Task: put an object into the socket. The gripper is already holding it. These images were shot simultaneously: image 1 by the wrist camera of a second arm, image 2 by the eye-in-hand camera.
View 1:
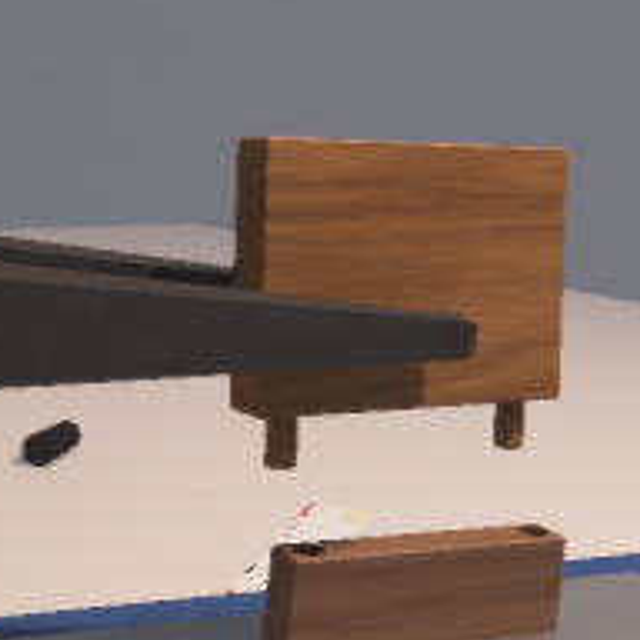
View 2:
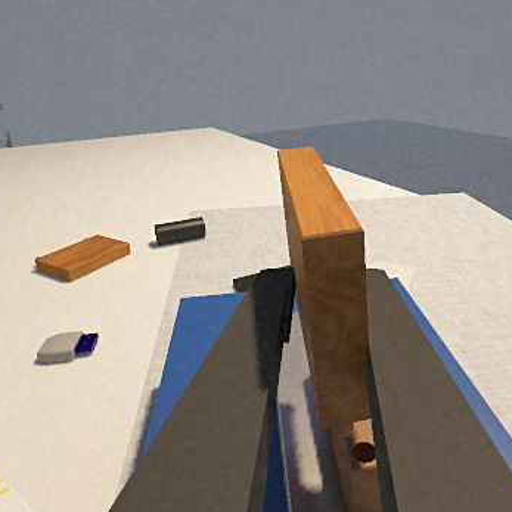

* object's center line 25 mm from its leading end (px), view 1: (404, 304)
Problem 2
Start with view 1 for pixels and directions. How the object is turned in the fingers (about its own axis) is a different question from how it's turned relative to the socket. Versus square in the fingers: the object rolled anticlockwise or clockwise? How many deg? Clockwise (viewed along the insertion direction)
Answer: 10° anticlockwise
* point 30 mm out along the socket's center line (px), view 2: (345, 293)
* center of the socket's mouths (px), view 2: (343, 385)
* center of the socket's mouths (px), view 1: (425, 540)
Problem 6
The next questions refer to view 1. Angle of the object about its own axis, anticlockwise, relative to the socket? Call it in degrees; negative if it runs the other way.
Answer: -1
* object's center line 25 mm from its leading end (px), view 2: (317, 279)
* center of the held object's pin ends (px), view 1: (399, 457)
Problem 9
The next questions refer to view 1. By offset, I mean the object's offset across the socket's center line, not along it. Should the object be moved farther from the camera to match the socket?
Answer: No
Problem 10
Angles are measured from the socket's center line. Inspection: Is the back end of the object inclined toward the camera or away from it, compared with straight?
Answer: The back end is inclined 3° away from the camera.
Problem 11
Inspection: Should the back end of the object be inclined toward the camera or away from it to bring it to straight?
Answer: The back end should be inclined 3° toward the camera.
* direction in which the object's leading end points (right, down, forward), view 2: [0.07, 0.93, 0.37]
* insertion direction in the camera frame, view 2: [0.00, 0.95, 0.32]
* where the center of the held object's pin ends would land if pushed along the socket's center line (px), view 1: (391, 530)
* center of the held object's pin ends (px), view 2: (325, 359)
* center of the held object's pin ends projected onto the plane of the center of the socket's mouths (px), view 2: (325, 395)
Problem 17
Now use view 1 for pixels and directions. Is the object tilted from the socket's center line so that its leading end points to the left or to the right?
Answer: right
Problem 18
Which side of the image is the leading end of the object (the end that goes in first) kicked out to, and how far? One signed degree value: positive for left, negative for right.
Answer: -5°
